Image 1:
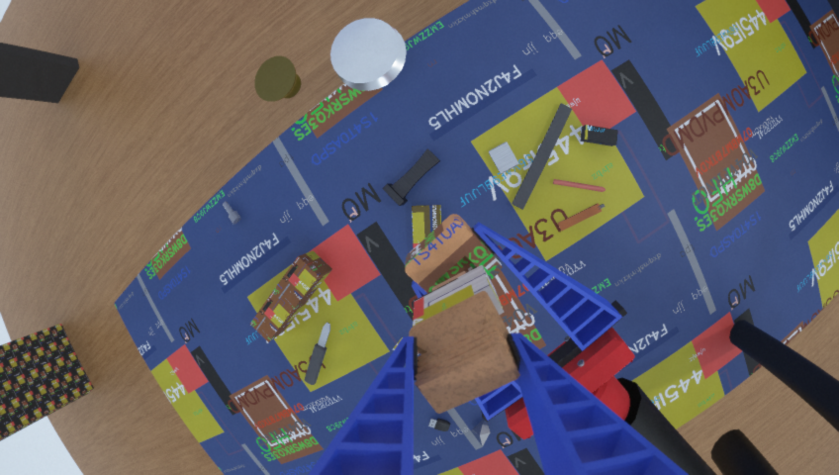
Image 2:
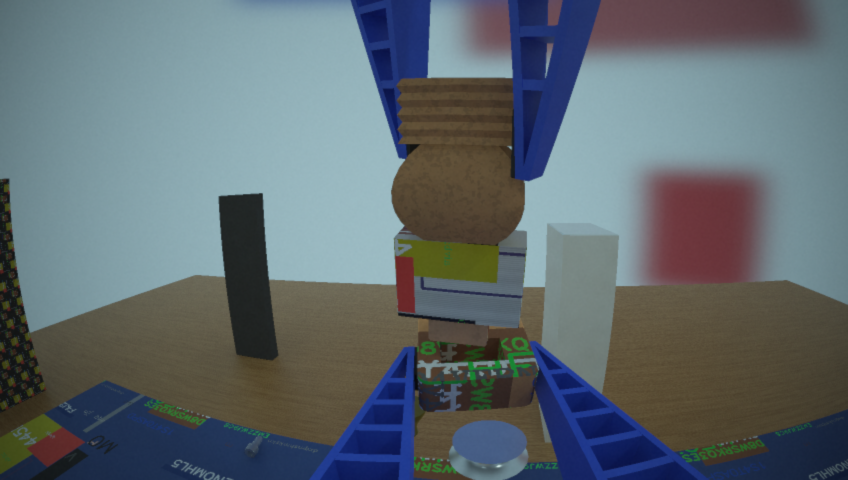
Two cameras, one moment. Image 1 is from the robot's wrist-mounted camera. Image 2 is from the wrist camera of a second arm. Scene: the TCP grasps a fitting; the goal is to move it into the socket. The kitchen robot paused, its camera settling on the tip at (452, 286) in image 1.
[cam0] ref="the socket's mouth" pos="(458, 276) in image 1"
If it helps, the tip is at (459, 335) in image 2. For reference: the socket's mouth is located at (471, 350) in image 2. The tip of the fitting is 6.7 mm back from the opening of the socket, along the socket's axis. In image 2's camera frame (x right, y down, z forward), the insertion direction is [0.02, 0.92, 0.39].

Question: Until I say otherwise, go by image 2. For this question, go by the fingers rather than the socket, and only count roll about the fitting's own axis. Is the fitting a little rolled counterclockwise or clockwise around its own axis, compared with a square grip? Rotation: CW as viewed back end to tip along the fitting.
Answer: counterclockwise

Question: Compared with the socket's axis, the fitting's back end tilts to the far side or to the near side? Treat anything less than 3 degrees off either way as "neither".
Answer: neither

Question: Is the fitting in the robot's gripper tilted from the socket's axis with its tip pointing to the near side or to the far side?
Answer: near side

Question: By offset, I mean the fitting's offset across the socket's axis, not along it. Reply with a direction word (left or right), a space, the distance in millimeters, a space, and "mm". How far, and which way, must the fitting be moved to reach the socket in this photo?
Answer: right 4.4 mm

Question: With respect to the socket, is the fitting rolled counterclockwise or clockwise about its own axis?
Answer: clockwise

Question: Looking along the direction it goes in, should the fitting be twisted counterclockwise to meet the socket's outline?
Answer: Yes.
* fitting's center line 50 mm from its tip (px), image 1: (460, 333)
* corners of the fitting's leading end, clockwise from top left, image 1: (433, 287), (464, 271), (472, 285), (442, 301)
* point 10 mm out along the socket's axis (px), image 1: (460, 284)
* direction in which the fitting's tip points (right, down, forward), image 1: [0.01, -0.29, 0.96]
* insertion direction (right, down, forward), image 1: [-0.01, -0.32, 0.95]
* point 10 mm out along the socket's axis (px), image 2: (472, 328)
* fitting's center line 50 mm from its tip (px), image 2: (462, 195)
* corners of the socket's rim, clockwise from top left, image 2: (439, 340), (499, 337), (505, 360), (440, 363)
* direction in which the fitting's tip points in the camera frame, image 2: [0.02, 0.93, 0.36]
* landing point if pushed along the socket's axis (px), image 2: (459, 350)
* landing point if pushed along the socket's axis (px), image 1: (451, 281)

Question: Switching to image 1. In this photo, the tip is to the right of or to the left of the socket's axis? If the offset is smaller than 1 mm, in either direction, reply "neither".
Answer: left

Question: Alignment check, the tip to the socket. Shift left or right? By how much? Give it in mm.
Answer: right, 4.0 mm
